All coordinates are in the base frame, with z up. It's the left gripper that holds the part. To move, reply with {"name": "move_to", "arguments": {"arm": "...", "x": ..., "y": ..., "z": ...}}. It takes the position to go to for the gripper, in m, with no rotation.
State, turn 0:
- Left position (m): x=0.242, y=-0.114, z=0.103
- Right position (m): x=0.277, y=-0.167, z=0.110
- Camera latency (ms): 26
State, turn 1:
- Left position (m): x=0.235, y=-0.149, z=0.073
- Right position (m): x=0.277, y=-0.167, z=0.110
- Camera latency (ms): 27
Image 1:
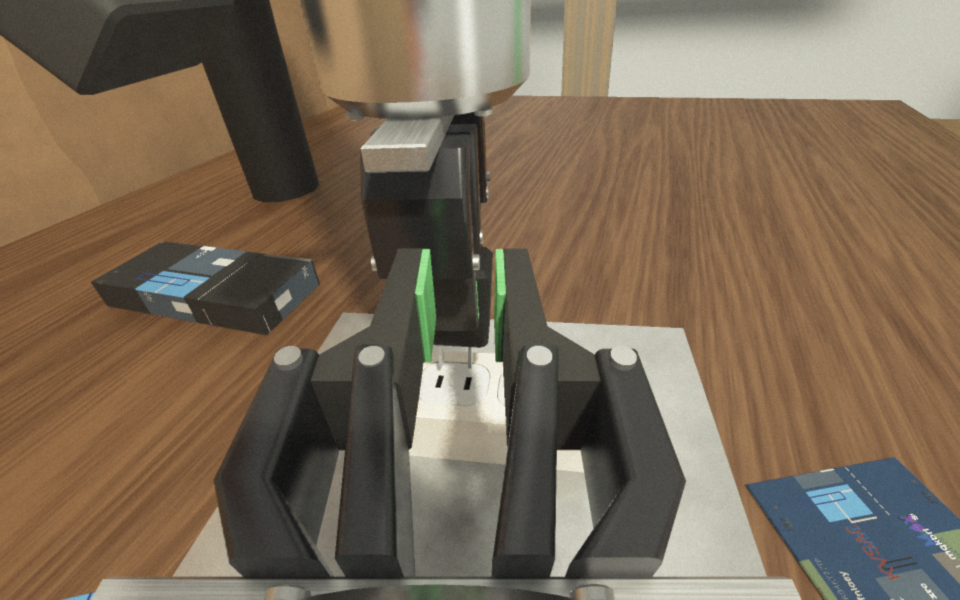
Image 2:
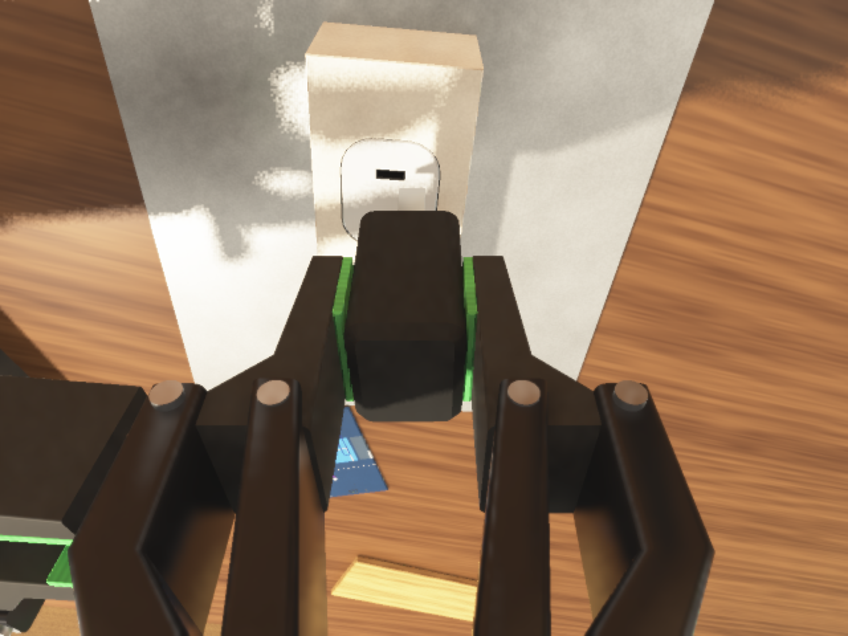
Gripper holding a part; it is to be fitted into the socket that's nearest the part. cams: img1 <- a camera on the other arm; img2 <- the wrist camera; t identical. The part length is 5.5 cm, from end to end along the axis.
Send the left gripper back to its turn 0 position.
{"name": "move_to", "arguments": {"arm": "left", "x": 0.242, "y": -0.114, "z": 0.103}}
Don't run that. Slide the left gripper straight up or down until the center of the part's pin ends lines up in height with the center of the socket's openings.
{"name": "move_to", "arguments": {"arm": "left", "x": 0.235, "y": -0.149, "z": 0.067}}
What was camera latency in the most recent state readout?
27 ms
